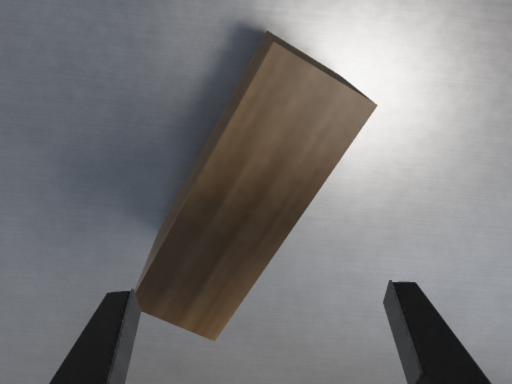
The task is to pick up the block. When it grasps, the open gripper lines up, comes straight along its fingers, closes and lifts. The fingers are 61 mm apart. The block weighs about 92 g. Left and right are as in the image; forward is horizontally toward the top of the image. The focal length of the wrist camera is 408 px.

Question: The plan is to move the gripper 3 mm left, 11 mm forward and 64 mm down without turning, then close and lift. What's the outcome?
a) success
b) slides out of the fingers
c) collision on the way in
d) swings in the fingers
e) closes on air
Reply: a

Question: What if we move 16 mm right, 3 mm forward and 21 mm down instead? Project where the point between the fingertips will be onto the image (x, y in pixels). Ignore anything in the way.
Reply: (313, 239)
